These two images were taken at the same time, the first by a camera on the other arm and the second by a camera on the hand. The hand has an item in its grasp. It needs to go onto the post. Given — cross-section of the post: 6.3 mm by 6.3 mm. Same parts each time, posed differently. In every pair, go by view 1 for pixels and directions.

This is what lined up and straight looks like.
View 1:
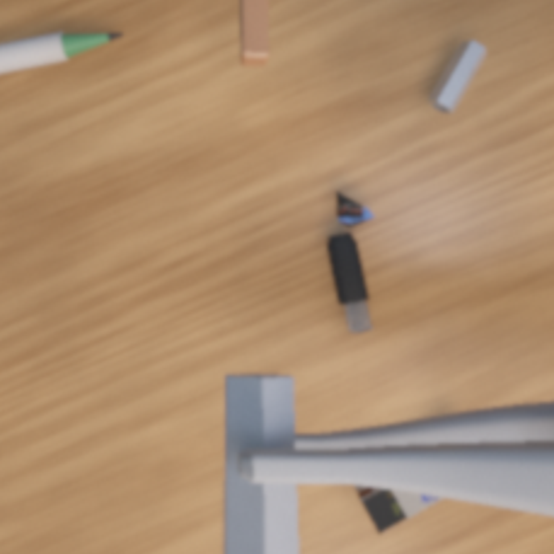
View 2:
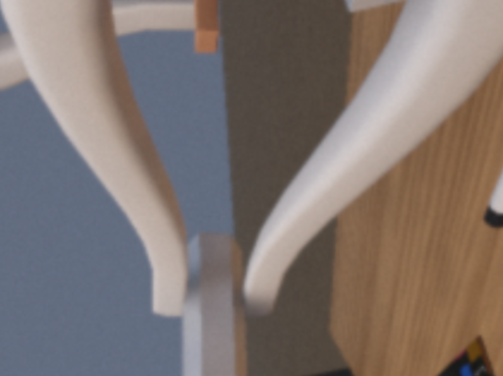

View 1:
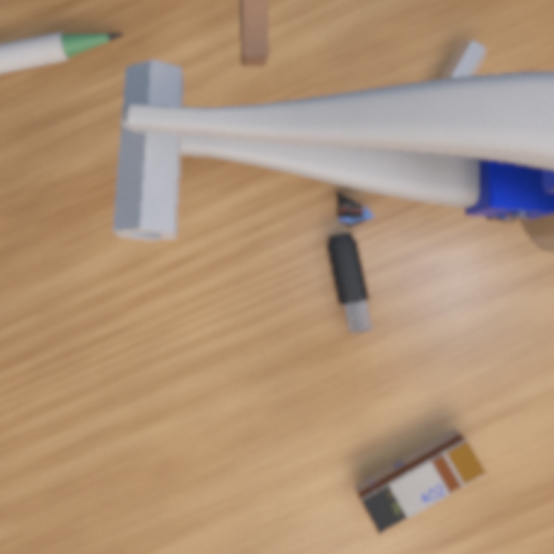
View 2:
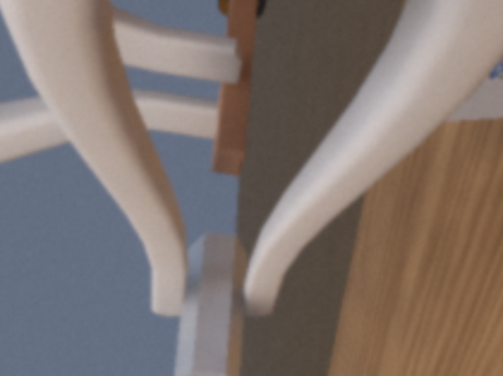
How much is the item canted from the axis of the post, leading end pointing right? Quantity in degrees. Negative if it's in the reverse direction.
1
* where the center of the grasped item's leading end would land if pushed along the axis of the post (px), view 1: [155, 63]
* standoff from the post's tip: 0.2 cm

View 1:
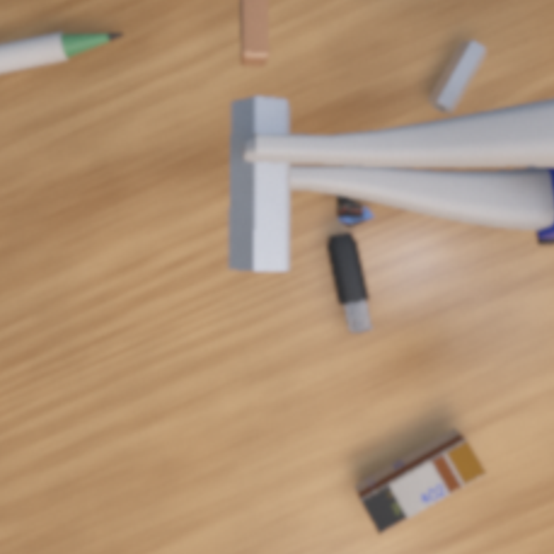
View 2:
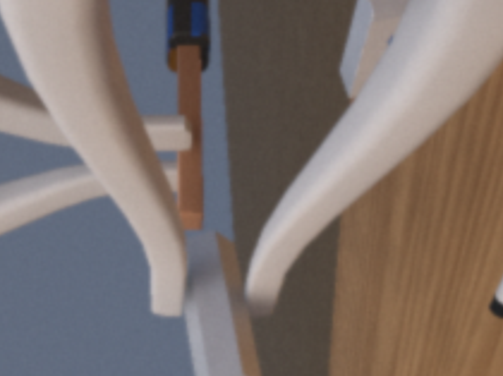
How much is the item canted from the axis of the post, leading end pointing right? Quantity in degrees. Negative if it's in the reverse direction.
1
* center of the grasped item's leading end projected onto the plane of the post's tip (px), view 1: [260, 68]
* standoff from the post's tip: 0.9 cm

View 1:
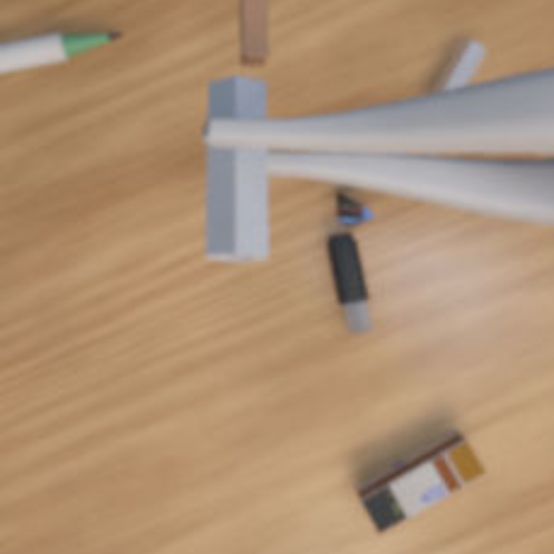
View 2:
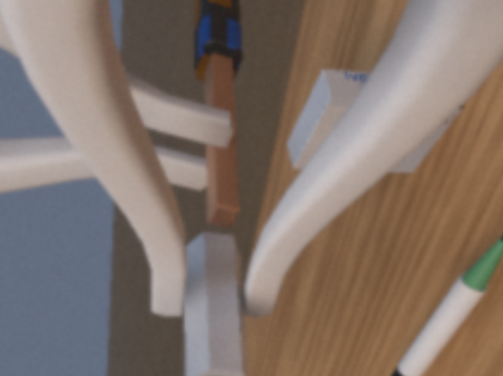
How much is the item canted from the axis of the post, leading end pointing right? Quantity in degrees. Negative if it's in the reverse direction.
0
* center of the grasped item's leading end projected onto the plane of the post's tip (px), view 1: [237, 58]
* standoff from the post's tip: 0.8 cm
